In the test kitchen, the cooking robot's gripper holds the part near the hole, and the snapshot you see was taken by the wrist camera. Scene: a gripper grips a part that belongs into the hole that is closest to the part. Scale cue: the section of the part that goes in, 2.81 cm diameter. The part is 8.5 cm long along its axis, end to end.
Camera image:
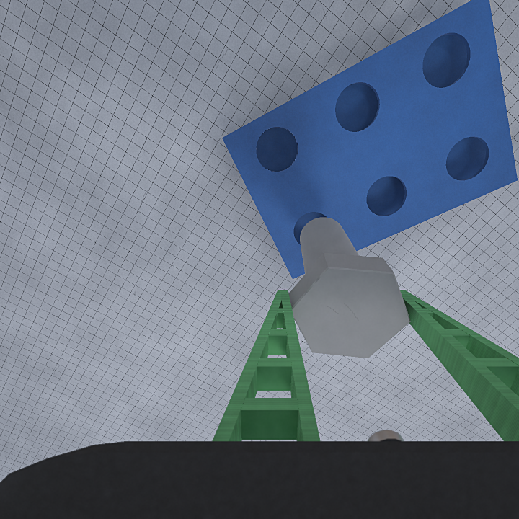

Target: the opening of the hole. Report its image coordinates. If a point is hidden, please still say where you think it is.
(312, 230)

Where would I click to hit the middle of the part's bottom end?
(321, 237)

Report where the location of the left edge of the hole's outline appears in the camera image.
(293, 230)

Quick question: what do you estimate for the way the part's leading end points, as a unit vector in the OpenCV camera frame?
[0.07, -0.42, 0.91]

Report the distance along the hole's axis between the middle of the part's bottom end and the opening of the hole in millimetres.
30 mm

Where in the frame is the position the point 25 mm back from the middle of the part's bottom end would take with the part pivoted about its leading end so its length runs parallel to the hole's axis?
(330, 250)

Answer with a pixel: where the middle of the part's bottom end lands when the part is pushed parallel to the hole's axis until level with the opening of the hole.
(313, 225)

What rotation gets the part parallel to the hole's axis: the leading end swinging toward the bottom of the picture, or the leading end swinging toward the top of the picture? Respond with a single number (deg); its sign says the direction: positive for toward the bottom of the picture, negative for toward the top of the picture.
3

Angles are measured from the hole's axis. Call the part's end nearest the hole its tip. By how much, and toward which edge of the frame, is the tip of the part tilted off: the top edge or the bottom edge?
3° toward the top edge

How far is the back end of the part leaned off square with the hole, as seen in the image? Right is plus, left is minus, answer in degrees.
-4°

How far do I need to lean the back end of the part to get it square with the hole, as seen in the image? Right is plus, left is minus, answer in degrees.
4°

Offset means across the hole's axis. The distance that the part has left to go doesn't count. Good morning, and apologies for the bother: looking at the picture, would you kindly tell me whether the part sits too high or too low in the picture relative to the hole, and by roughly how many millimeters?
Too high, by 4 mm

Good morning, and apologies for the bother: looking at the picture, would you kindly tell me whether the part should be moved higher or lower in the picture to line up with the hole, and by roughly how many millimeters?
Lower, by 4 mm
